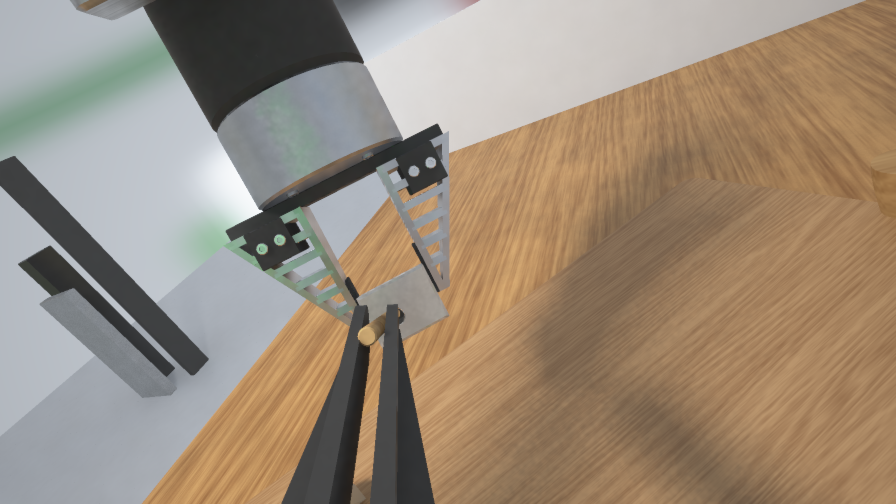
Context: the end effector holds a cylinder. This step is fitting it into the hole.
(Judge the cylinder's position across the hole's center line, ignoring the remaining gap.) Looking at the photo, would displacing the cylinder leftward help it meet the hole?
No
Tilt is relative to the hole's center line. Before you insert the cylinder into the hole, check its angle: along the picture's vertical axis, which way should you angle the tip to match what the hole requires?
Up
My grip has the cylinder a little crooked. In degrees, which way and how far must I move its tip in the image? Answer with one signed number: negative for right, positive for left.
4°
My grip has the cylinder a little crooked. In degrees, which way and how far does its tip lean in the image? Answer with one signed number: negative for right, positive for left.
-4°
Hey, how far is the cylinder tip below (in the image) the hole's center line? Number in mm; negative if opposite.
-2
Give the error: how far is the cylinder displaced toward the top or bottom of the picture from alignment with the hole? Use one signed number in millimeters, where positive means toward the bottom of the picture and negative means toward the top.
-2 mm
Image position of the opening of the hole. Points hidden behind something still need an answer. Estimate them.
(396, 316)
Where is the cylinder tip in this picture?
(394, 313)
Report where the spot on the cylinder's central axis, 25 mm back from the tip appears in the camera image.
(387, 319)
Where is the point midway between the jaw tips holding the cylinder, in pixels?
(379, 322)
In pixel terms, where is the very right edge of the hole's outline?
(404, 316)
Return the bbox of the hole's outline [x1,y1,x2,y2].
[388, 308, 404, 325]
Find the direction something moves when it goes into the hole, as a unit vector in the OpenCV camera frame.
[-0.07, 0.02, 1.00]
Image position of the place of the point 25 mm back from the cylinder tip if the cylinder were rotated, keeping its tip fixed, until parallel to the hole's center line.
(391, 321)
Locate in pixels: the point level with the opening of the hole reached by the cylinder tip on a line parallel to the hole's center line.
(394, 312)
